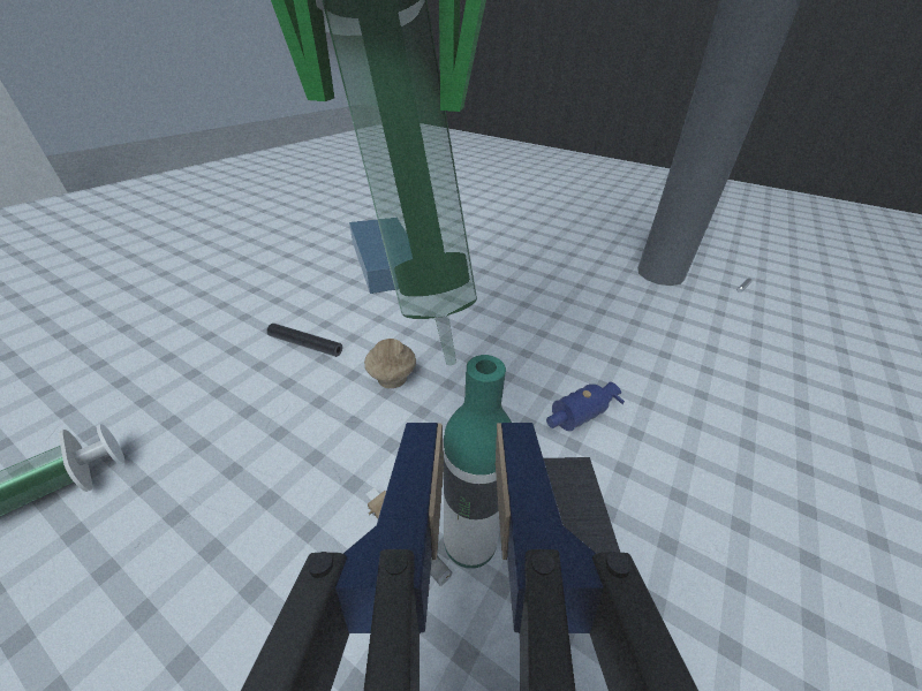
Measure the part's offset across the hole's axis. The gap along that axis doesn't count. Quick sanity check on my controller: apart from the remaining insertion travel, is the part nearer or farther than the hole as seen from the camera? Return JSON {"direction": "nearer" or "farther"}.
{"direction": "nearer"}
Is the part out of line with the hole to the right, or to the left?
left
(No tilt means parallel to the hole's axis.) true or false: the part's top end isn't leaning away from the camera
false
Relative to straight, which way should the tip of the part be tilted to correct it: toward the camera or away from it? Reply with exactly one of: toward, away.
away
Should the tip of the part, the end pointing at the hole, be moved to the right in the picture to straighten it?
No
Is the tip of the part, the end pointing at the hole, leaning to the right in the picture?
Yes
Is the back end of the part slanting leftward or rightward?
It slants leftward.
